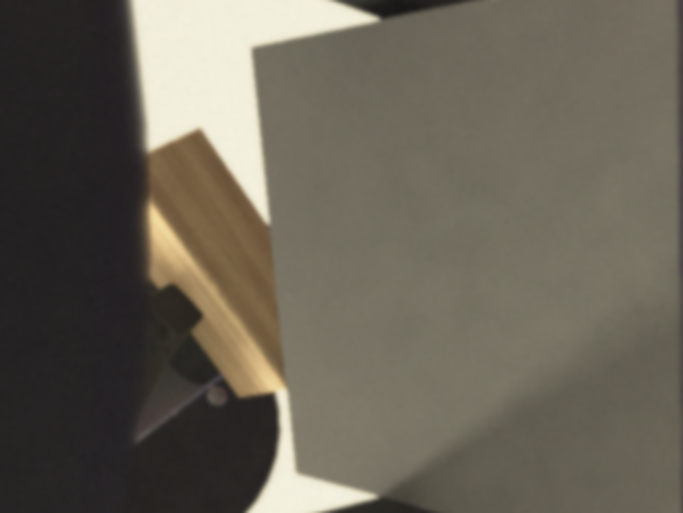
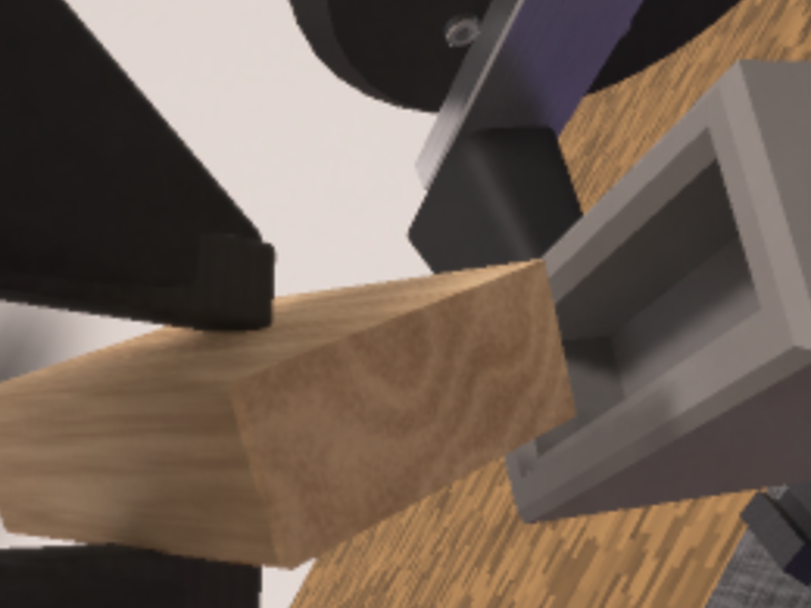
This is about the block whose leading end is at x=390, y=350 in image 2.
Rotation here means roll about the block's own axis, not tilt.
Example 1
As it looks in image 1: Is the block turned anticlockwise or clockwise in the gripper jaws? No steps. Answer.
Clockwise
